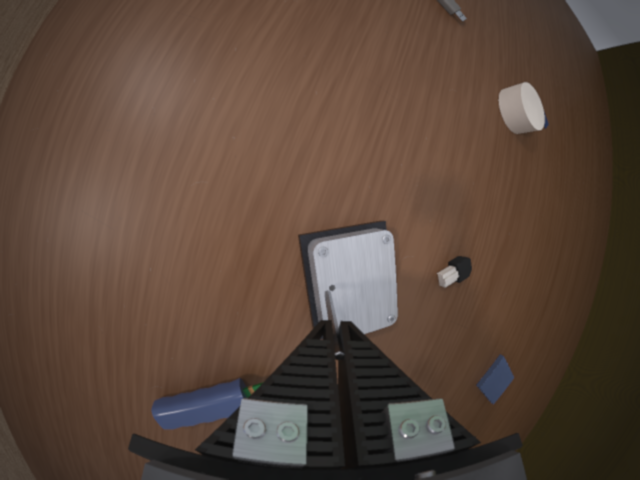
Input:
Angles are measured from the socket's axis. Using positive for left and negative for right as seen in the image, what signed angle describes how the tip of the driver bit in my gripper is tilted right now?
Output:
-14°

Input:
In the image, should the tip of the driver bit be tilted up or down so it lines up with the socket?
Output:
down

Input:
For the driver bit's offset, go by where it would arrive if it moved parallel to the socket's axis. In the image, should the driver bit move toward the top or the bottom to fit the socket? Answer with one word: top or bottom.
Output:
bottom

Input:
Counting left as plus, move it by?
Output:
-6.7 mm
